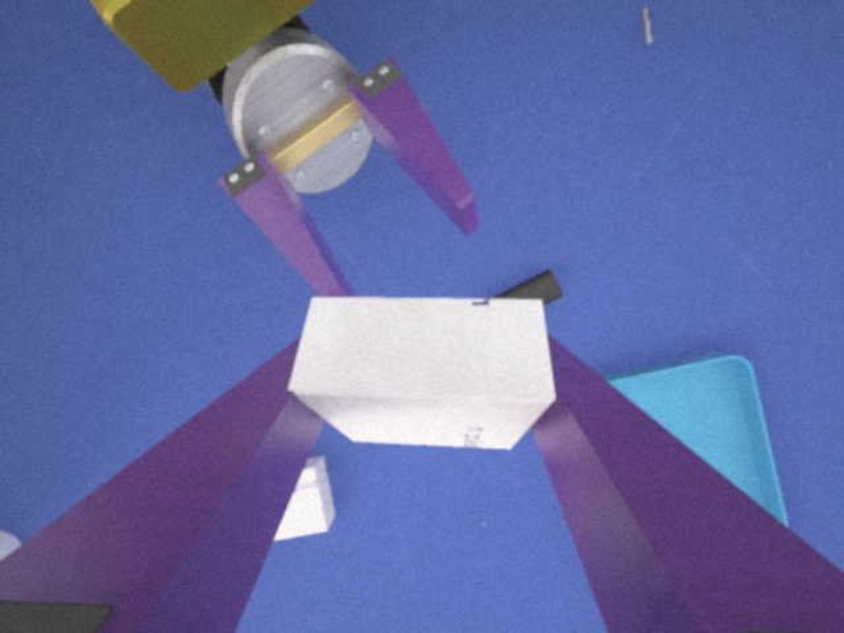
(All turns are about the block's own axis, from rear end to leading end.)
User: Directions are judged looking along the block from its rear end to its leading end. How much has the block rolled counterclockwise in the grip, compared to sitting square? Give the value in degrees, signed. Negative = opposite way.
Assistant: 4
